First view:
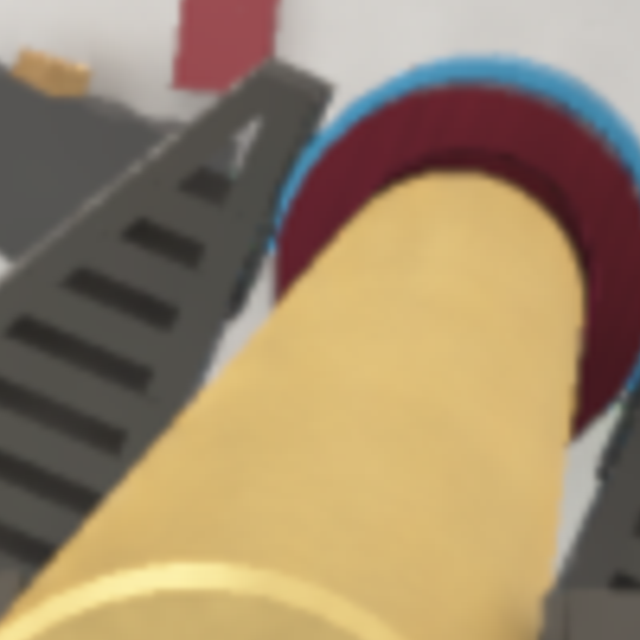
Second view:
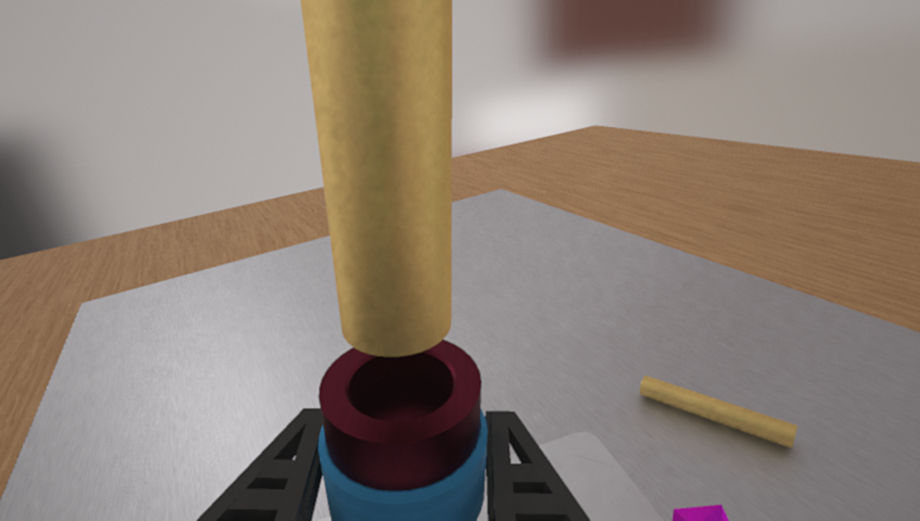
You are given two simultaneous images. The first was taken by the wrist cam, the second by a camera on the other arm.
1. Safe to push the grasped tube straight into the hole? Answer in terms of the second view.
Yes. It's lined up and straight, so push it straight in.
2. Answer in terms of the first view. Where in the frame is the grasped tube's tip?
[452, 305]
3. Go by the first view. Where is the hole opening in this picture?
[464, 281]
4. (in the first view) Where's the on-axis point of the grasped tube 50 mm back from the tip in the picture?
[393, 437]
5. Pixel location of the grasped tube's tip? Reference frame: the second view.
[397, 322]
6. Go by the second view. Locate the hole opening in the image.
[401, 380]
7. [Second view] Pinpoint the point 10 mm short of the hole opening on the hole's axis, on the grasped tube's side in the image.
[398, 335]
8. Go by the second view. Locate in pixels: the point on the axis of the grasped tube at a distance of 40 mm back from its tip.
[382, 76]
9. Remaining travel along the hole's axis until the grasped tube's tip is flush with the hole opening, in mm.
13.0 mm
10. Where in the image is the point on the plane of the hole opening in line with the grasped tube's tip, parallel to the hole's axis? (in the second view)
[400, 380]
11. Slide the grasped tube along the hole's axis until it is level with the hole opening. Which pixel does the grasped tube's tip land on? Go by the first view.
[462, 283]
